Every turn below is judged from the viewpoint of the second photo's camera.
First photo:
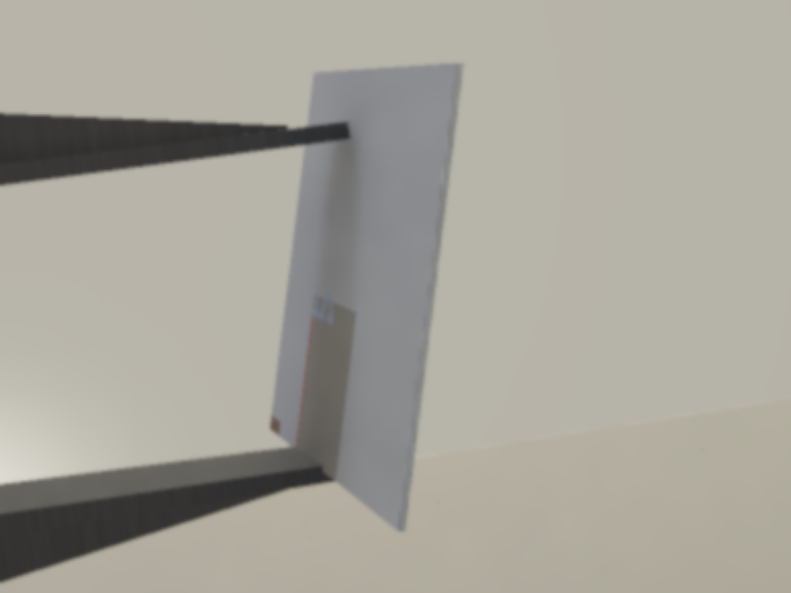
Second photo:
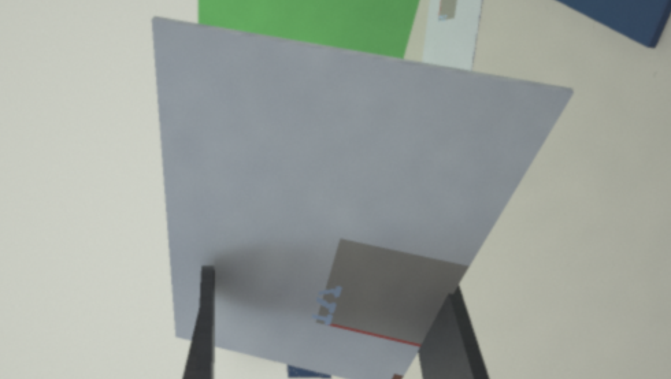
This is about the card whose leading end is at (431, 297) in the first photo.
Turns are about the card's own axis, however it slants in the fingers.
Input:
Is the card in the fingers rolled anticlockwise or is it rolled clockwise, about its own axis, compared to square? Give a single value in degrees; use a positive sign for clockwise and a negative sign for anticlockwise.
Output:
14
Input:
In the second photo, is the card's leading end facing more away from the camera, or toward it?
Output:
Toward
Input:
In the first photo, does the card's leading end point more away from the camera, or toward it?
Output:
Toward
